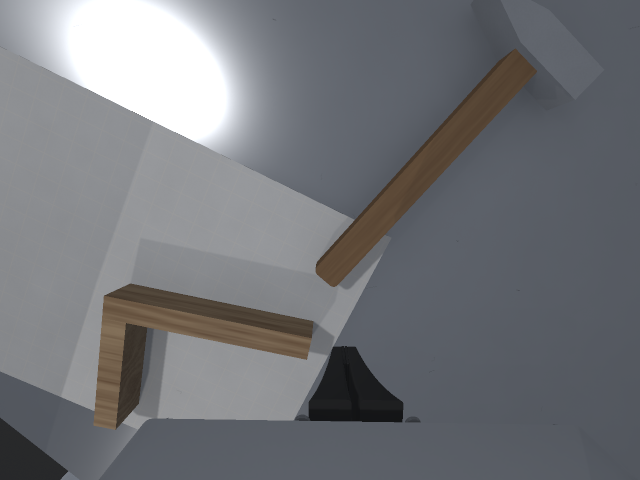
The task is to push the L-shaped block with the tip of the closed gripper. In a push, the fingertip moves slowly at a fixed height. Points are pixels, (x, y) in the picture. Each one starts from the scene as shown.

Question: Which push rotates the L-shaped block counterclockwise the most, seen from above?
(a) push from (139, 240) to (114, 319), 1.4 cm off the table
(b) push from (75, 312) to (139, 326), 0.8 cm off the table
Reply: (a)
